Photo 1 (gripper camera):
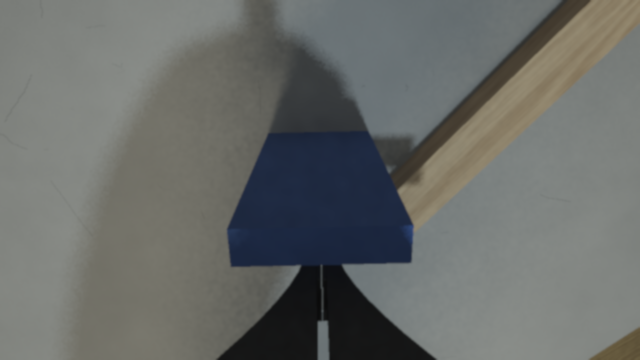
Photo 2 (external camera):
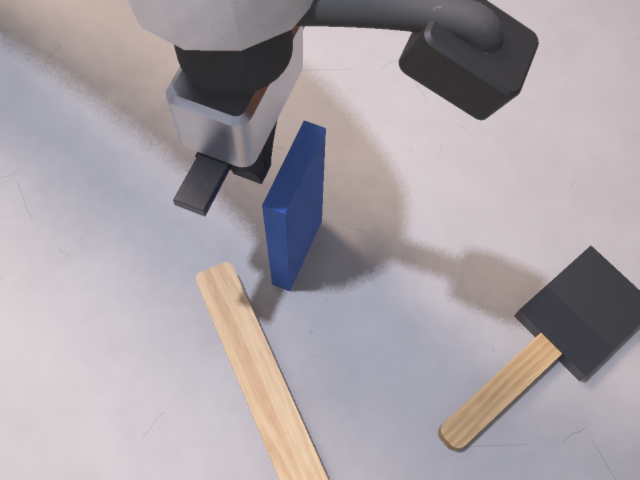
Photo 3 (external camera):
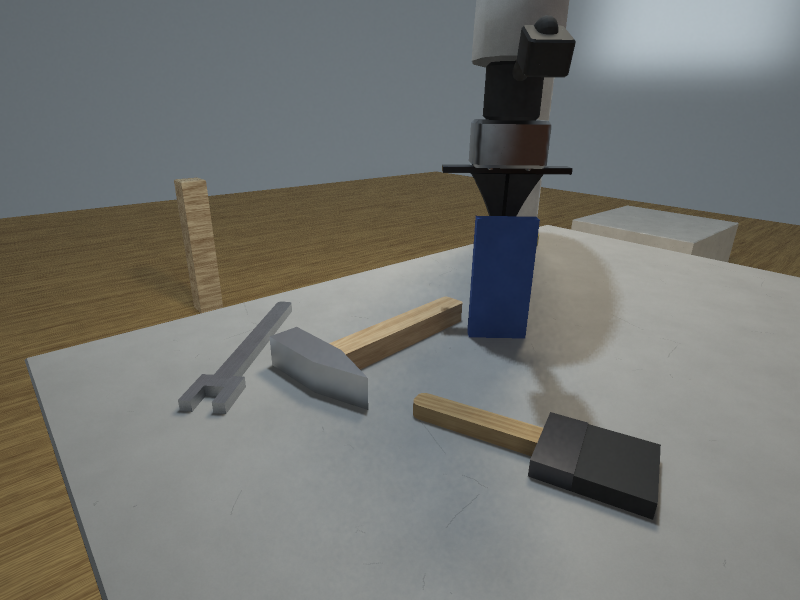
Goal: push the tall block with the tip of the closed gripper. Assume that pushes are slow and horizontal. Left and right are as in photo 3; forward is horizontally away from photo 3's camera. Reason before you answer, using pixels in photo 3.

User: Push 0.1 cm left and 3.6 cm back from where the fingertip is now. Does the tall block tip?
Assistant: Center of mass: (501, 279)
Path: (499, 235) to (506, 245)
The push is 9.6 cm up, and the edge of the base is 0.7 cm past the center of mass.
Tipping takes table friction over about 0.1, and most tables have more.
Answer: Yes
